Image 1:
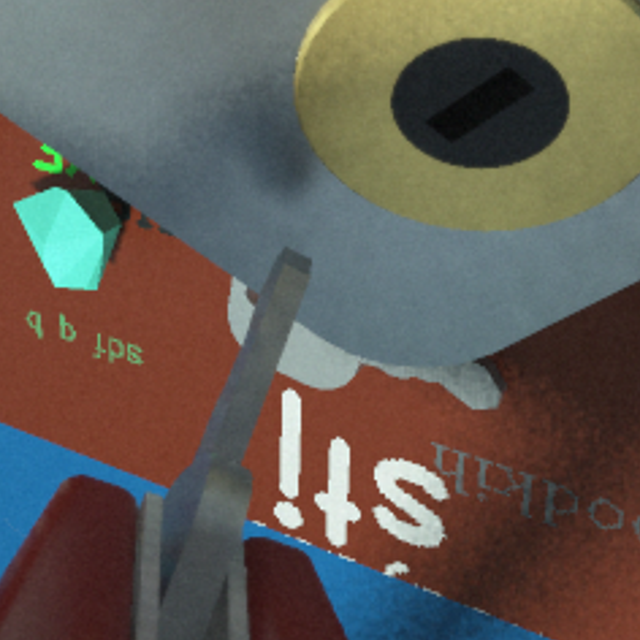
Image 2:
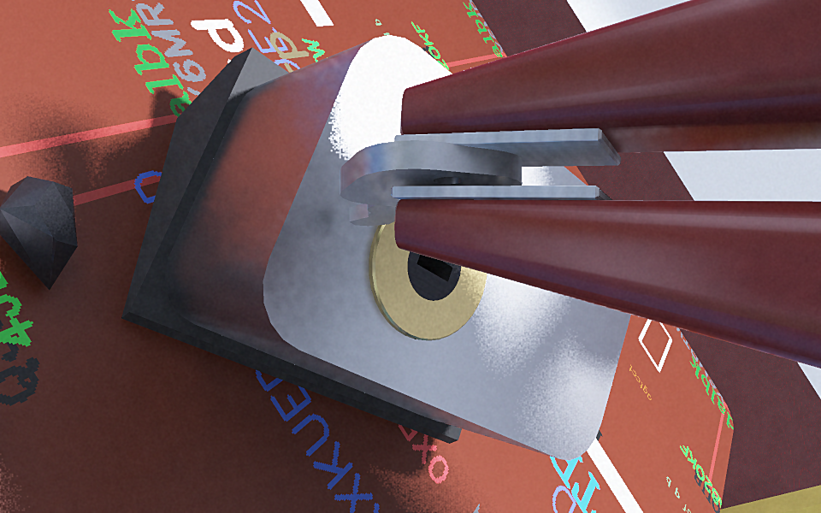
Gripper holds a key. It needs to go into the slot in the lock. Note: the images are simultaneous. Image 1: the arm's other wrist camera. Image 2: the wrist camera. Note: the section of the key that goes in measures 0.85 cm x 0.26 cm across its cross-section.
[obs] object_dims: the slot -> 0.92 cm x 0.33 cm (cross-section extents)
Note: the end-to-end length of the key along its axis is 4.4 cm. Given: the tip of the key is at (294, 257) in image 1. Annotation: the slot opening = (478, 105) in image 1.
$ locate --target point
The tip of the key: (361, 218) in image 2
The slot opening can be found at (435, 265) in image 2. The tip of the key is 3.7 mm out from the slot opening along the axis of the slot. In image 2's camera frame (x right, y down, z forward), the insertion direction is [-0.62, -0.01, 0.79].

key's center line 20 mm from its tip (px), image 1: (216, 460)
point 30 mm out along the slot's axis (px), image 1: (476, 405)
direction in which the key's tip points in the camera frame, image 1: [0.37, -0.77, 0.52]
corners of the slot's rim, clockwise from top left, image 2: (421, 249), (452, 267), (447, 281), (416, 263)
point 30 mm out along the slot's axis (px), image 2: (547, 270)
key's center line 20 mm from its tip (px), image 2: (398, 196)
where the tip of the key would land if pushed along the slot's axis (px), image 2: (350, 219)
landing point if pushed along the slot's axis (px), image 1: (298, 228)

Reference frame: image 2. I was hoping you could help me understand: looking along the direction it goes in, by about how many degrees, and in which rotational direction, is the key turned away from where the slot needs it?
21° counterclockwise

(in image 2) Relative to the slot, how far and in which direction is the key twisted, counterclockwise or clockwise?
It's twisted 21° counterclockwise.

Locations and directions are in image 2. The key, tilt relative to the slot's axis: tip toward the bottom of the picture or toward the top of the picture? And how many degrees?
8° down

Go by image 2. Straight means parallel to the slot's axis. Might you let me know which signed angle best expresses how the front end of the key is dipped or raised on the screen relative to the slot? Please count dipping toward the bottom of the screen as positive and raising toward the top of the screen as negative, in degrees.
+8°

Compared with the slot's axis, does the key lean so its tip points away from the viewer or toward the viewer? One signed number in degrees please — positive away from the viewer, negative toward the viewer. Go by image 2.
17

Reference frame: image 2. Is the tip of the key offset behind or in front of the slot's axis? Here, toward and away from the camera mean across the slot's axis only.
in front

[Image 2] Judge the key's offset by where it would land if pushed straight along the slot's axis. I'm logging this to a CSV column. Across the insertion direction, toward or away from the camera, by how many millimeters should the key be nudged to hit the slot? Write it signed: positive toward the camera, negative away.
-21

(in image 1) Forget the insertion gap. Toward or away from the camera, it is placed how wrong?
Too far away from the camera

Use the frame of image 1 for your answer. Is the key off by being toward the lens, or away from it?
Away from the lens, 17 mm.
